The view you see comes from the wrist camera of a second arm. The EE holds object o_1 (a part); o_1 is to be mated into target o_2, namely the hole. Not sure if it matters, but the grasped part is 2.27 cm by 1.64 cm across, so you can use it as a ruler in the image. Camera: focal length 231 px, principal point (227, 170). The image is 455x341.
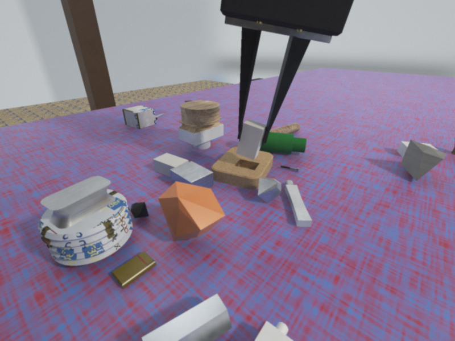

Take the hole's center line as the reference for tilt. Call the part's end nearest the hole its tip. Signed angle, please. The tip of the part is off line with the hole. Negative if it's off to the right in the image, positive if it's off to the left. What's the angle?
11°
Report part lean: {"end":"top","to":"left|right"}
{"end":"top","to":"right"}
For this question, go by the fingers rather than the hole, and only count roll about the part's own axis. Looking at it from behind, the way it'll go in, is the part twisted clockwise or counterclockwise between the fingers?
clockwise
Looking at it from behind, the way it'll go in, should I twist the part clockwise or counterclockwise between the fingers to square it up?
counterclockwise
